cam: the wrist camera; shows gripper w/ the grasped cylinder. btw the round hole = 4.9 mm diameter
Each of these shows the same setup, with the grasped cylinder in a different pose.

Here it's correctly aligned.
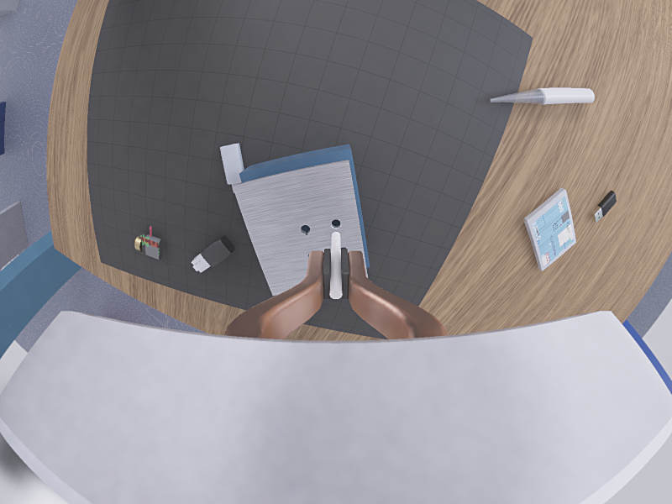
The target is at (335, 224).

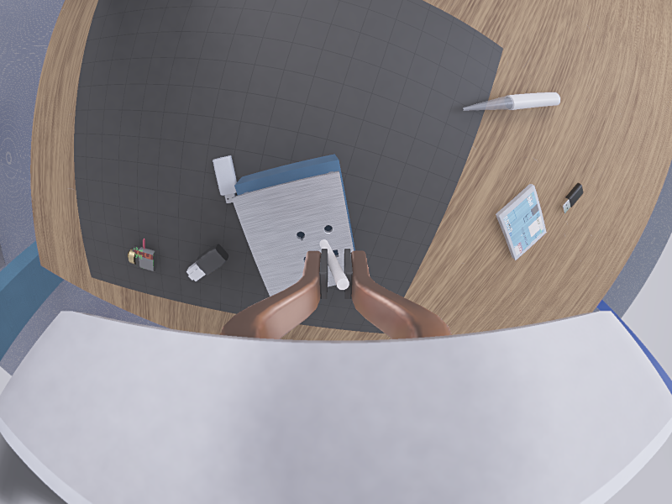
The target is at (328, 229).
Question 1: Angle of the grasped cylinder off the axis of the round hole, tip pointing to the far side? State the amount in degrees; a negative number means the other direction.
+9.6

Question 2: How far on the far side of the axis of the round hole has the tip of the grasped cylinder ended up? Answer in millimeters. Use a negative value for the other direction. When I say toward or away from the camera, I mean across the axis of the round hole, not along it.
-5.1

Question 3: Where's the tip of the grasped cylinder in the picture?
(323, 243)

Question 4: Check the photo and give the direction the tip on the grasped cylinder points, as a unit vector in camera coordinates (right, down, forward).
[-0.19, -0.34, 0.92]

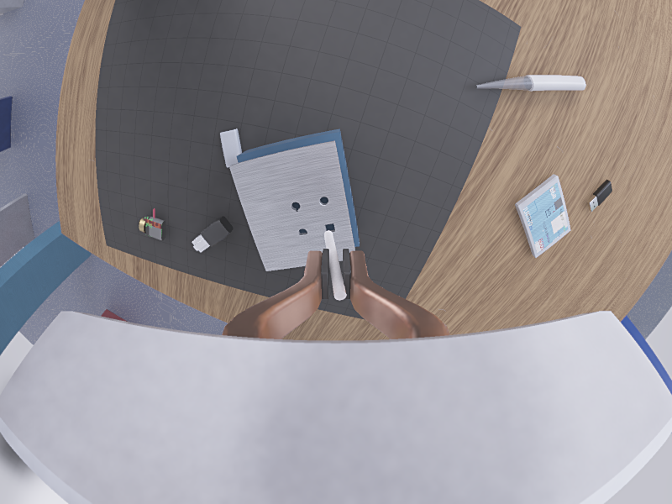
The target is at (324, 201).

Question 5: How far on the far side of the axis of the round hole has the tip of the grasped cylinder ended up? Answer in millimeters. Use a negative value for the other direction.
+6.2

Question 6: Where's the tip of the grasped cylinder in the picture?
(328, 234)

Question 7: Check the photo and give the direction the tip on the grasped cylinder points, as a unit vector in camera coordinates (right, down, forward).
[-0.12, -0.53, 0.84]

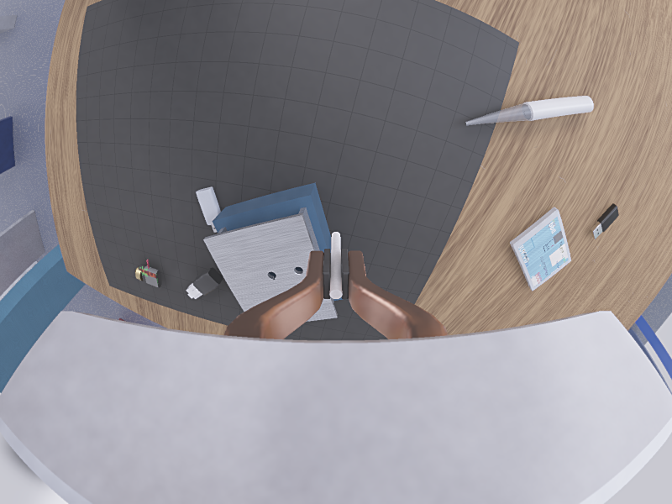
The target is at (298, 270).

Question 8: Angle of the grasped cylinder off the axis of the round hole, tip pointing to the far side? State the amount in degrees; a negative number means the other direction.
+3.0

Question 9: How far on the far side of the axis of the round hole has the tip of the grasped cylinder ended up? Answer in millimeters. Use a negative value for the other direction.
-29.4

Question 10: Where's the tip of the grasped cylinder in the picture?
(335, 235)

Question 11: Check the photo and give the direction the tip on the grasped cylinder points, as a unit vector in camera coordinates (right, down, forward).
[0.00, -0.51, 0.86]

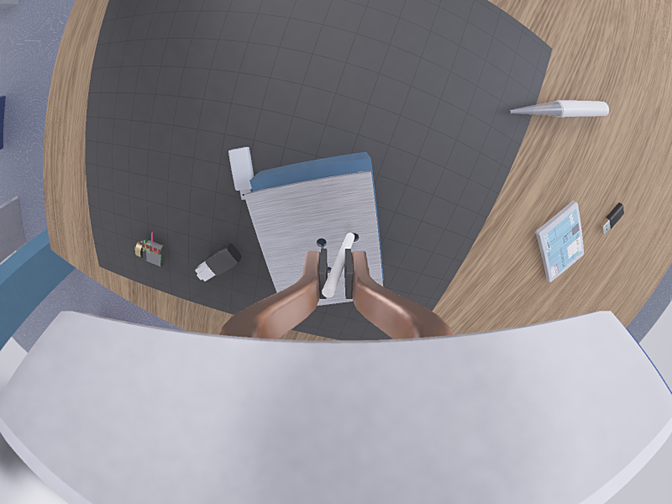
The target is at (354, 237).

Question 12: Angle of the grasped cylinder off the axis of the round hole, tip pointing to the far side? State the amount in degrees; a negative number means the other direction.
+2.6

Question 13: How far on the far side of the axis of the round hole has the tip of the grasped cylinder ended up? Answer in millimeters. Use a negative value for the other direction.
-3.0

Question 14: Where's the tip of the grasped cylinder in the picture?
(350, 236)

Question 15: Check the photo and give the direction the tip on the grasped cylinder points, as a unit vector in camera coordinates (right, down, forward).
[0.22, -0.48, 0.85]

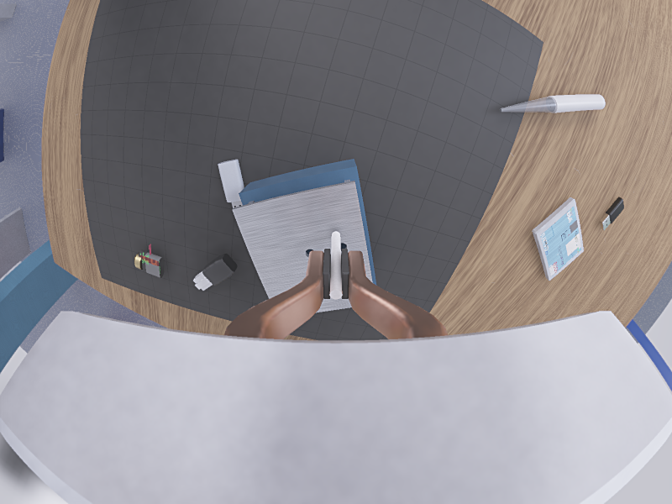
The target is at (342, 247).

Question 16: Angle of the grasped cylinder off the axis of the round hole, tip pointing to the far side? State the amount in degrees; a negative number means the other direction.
0.0

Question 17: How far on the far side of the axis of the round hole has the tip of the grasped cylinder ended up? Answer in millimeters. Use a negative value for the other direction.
-8.0

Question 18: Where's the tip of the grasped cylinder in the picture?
(335, 235)

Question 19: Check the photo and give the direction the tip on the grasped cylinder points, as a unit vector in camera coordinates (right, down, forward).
[0.00, -0.51, 0.86]

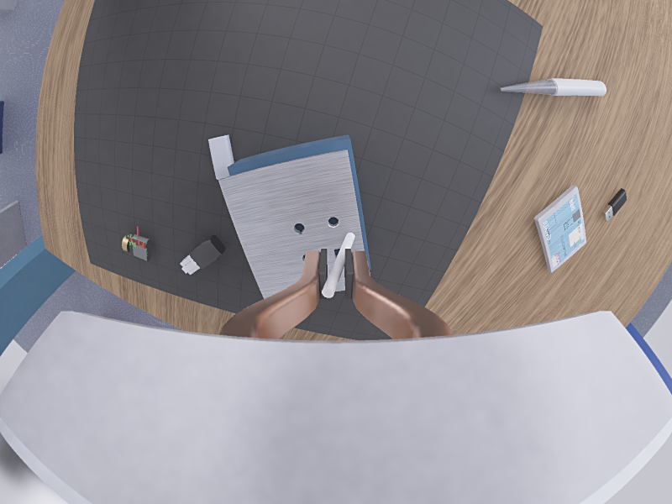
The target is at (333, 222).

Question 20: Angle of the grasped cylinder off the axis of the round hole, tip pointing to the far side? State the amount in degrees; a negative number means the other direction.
+1.3

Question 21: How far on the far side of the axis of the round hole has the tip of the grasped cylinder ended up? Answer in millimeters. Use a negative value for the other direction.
+7.6

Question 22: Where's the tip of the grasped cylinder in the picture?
(350, 236)

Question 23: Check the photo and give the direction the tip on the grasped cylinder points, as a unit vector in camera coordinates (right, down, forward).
[0.22, -0.49, 0.85]

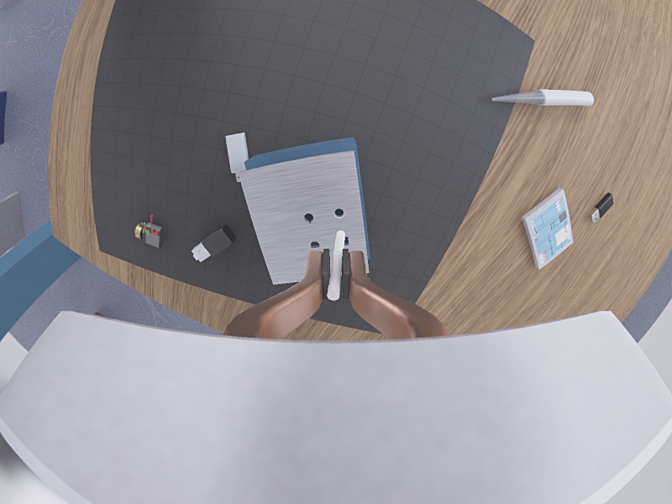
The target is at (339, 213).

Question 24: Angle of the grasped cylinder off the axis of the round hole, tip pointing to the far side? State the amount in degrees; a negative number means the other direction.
-1.5

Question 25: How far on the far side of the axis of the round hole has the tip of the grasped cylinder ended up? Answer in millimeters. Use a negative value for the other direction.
+3.7

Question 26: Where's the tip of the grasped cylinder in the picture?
(340, 234)

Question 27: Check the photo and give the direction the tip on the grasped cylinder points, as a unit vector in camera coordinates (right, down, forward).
[0.07, -0.53, 0.85]
